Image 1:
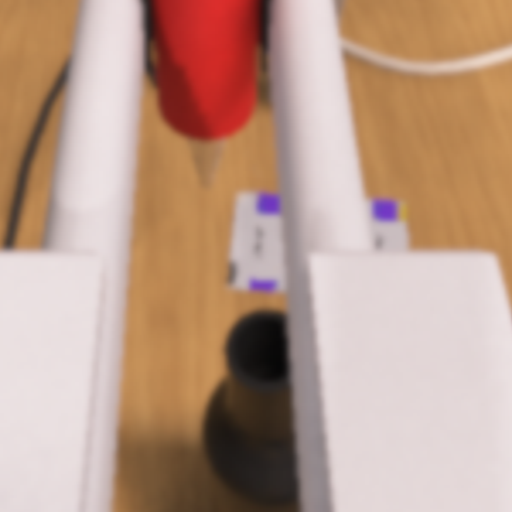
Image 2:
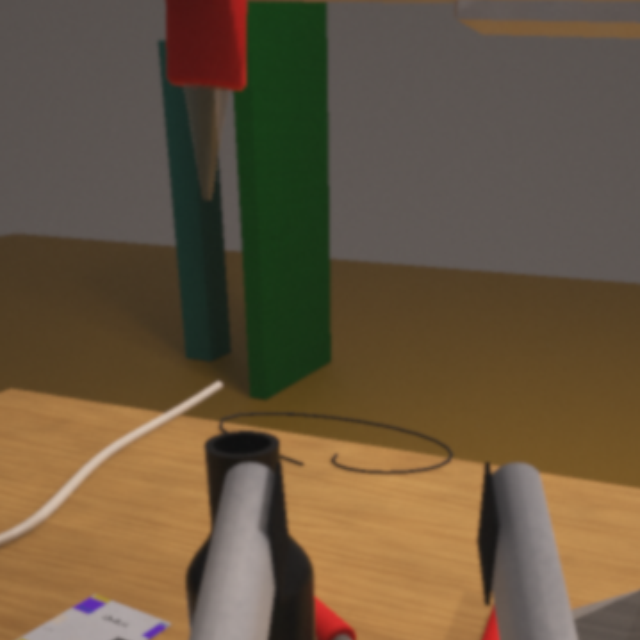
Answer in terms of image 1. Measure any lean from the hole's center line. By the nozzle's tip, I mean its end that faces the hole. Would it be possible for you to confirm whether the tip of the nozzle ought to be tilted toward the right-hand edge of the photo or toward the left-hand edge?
It ought to be tilted toward the right-hand edge.
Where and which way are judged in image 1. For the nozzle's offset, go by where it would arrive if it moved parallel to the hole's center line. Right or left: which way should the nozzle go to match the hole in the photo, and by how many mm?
Right, 10 mm
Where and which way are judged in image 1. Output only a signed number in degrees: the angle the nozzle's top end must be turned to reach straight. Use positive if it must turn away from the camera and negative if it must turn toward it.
2
